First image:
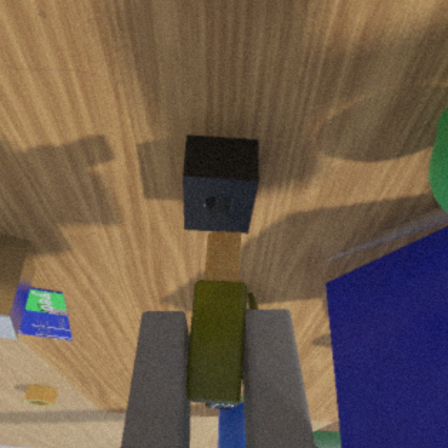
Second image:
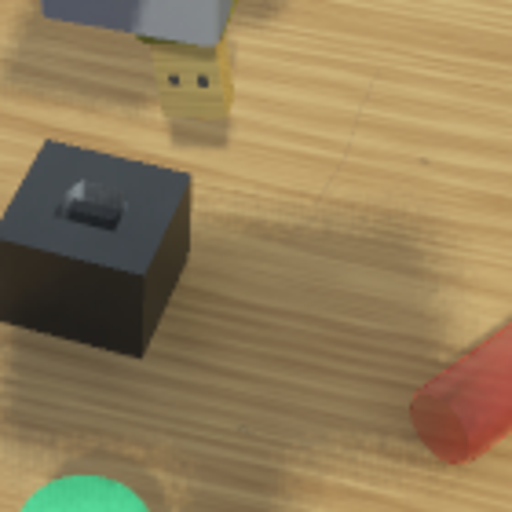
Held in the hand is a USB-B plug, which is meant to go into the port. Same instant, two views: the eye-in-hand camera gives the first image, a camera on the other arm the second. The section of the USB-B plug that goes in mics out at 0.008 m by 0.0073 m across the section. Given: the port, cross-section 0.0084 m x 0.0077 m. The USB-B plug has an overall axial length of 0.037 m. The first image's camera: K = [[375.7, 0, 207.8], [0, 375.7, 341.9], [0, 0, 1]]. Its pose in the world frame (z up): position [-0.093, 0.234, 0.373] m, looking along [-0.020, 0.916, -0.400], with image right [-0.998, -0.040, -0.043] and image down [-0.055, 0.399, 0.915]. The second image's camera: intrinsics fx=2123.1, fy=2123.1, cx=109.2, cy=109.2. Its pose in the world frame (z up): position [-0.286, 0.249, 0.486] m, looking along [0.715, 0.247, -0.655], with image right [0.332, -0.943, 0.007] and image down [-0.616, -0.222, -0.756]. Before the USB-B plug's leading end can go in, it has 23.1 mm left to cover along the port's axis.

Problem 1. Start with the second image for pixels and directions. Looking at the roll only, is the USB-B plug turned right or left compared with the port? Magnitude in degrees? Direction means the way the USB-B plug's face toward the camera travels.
Right, 4 degrees

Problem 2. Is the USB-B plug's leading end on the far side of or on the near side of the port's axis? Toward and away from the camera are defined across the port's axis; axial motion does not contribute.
Near side

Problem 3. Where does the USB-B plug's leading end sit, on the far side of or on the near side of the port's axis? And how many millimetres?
Near side, 5.6 mm

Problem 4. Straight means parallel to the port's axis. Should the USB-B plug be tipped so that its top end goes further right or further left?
right

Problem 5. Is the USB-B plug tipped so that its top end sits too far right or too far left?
left

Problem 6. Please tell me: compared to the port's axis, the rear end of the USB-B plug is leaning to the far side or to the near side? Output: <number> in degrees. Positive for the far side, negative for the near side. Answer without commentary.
+5

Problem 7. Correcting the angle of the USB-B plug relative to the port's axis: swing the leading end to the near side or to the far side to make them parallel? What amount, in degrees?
Far side, 5 degrees

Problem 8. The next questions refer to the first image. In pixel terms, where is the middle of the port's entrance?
(218, 207)

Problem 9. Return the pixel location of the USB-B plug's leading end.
(224, 239)

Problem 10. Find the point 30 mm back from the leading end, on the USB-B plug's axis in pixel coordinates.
(215, 370)

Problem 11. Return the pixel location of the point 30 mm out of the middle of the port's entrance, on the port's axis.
(214, 298)

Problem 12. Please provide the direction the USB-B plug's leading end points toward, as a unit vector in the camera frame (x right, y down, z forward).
[0.07, -0.97, 0.23]

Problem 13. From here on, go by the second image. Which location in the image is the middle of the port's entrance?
(93, 204)

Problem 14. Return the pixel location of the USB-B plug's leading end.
(202, 100)

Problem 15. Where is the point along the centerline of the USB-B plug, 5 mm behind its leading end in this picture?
(196, 67)

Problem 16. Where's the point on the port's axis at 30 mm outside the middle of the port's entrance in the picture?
(93, 25)

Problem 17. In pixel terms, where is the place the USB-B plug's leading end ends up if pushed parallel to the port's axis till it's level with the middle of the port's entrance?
(195, 237)

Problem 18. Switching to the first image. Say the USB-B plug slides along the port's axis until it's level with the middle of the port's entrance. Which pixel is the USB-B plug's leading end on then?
(226, 166)
